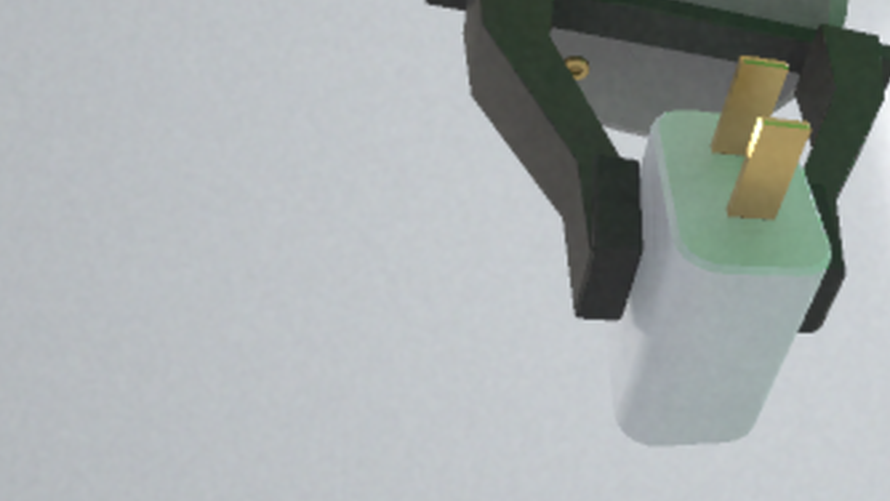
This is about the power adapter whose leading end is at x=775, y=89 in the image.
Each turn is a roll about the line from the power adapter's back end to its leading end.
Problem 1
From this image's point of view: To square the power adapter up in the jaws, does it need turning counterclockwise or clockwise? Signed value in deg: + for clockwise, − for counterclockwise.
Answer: 5
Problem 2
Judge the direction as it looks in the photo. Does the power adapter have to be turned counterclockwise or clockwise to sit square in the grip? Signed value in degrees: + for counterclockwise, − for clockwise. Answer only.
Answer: -5
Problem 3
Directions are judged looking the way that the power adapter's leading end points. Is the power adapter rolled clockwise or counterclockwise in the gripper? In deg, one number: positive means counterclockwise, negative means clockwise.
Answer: -5
